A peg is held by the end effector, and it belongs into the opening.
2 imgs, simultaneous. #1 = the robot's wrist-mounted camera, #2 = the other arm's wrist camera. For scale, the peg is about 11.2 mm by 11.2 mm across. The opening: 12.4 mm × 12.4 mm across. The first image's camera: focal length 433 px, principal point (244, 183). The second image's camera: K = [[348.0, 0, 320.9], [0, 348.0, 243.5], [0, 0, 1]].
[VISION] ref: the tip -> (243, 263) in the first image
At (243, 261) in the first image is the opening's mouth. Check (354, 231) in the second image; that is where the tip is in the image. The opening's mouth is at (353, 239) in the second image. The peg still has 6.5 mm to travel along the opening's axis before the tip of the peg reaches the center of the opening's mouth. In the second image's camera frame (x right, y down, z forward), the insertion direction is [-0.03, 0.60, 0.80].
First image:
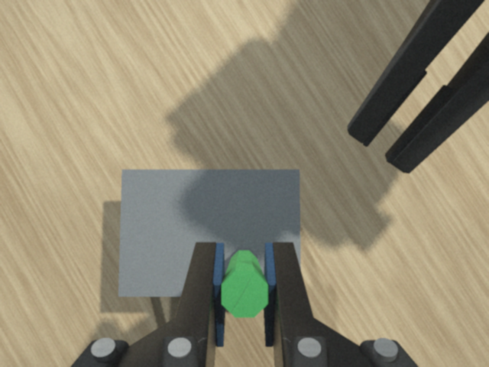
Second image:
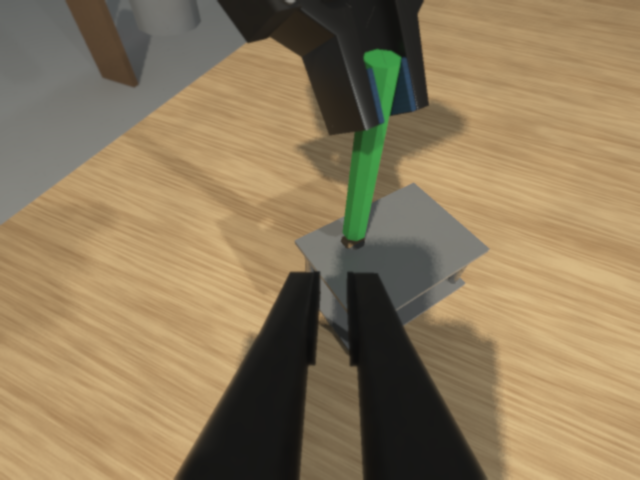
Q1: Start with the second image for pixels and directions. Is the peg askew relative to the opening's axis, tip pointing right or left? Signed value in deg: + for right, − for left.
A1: +0.1
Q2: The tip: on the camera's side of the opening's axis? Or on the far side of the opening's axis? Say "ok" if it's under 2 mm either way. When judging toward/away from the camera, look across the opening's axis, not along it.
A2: ok
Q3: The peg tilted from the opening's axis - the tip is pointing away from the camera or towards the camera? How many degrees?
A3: away, 0.1°
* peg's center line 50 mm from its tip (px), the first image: (244, 277)
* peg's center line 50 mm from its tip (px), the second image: (367, 150)
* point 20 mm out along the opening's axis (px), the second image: (357, 213)
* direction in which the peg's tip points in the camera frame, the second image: [-0.03, 0.60, 0.80]
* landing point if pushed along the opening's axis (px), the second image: (352, 239)
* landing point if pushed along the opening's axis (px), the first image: (243, 261)
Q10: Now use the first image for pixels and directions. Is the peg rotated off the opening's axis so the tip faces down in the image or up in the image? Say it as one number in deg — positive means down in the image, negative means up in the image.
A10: 0.0
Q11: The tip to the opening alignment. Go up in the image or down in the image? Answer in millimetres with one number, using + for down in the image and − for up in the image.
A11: 0
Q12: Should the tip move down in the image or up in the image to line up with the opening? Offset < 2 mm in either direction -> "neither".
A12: neither
